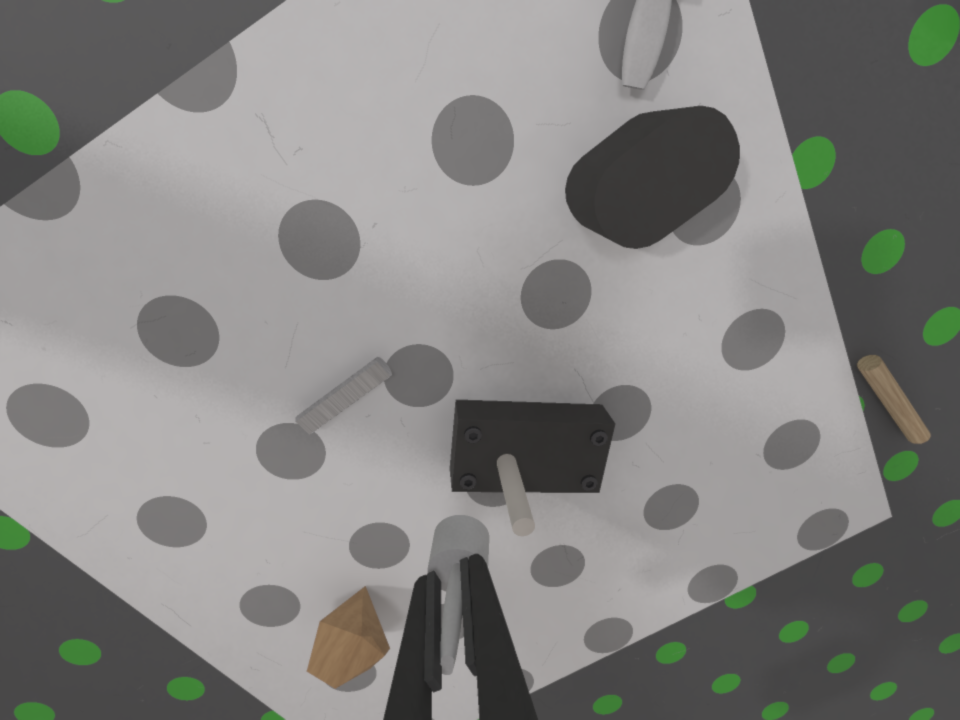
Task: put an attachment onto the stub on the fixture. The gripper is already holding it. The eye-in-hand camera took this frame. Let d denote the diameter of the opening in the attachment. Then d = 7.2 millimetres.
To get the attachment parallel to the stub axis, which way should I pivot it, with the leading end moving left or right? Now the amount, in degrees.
left, 9°
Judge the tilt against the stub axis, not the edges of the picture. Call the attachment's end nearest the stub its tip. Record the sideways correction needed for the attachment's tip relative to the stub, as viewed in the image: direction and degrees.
Left, 9°
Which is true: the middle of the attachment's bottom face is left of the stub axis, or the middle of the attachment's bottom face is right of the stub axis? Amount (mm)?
left, 18.4 mm
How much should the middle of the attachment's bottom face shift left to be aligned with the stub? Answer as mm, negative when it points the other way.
-18.4
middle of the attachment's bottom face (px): (461, 536)
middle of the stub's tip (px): (523, 527)
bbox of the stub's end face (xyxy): [512, 518, 535, 536]
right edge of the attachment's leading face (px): (489, 533)
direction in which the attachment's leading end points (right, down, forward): [0.05, -0.40, 0.91]
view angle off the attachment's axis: 43°
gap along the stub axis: 1.4 mm
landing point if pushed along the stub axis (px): (461, 532)
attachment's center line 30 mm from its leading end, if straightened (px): (471, 626)
